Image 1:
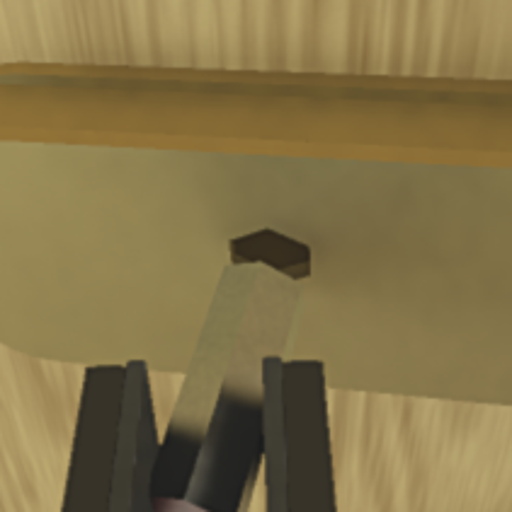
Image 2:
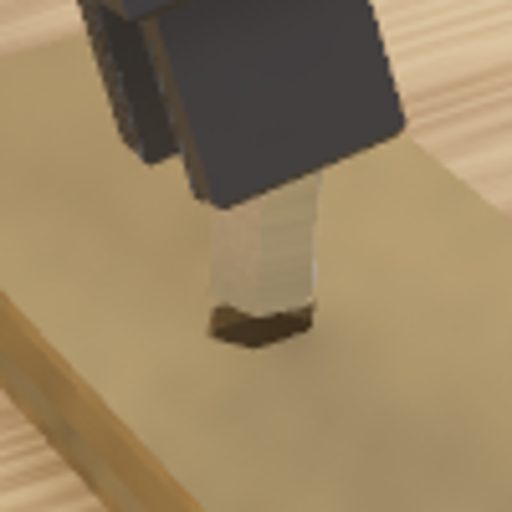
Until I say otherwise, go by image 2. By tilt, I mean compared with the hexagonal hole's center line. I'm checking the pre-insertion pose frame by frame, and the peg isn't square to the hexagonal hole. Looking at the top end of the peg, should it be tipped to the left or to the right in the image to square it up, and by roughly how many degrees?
To the left, about 9.8°
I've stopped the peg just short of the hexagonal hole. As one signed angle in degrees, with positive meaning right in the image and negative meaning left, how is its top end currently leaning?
9.8°
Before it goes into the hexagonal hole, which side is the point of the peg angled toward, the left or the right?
It's angled toward the left.
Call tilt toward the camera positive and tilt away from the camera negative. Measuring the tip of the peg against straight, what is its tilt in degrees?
-7.1°
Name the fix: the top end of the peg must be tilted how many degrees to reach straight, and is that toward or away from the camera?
7.1 degrees away from the camera
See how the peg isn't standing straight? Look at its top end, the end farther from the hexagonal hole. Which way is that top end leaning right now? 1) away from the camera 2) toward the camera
2
